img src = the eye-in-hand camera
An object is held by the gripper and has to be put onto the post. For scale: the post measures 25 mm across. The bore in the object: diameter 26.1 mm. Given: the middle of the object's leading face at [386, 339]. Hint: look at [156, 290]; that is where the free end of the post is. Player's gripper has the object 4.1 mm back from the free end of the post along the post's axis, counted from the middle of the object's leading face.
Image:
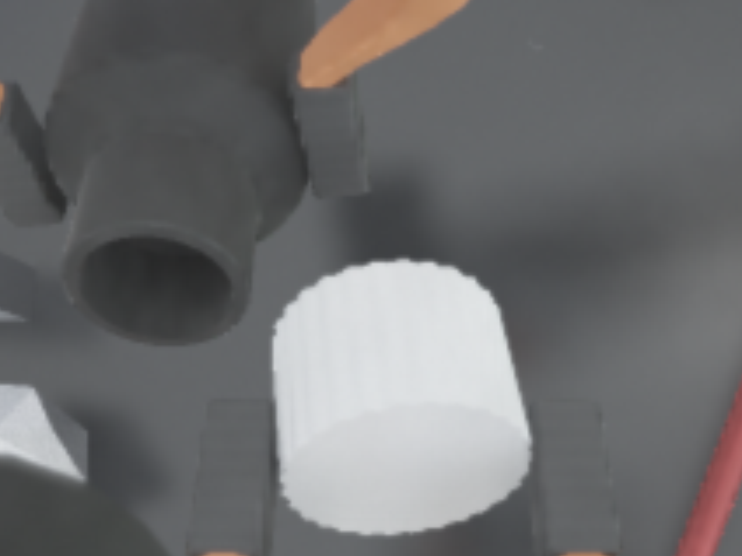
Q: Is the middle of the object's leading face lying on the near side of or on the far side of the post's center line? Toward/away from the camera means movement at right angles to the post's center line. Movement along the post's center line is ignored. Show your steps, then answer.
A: Leading end at [386, 339], post at [156, 290]
Gap along the axis ≈ 4.1 mm
Pushed straight on, it lands at [386, 316]
Its miss has a component of 8.2 px to the far side
Scale that way ≈ 4.8 px/mm
Offset = 8.2 / 4.8 = 1.7 mm
=> Far side

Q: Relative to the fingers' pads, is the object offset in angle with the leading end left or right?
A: Left

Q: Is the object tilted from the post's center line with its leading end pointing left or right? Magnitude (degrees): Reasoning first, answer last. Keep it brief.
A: Leading end at [386, 339]
20 mm back along its center line: [406, 464]
If it were straight, that would be at [390, 465]
The difference has a component of 15.8 px right
At about 7.99 px/mm, that's 15.8 / 7.99 = 2.0 mm
Its back end leans asin(2.0 / 20) = 6° that way, so its leading end points left
=> Left, 6°
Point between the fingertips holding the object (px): [402, 418]
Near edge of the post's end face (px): [151, 226]
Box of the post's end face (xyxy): [63, 226, 246, 346]
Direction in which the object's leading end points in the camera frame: [-0.12, -0.79, 0.60]
